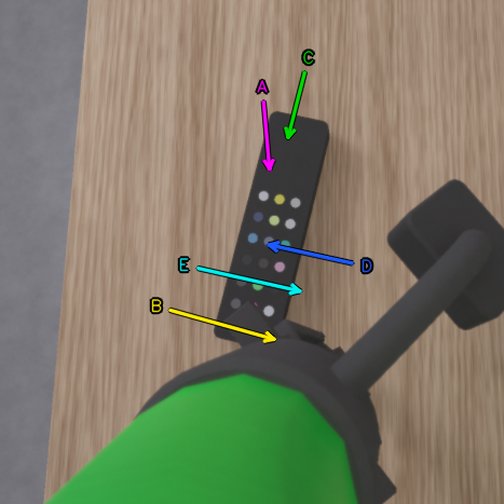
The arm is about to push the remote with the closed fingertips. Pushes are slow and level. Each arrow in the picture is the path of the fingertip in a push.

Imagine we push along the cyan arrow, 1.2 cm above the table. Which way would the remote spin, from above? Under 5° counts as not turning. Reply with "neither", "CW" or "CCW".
CCW
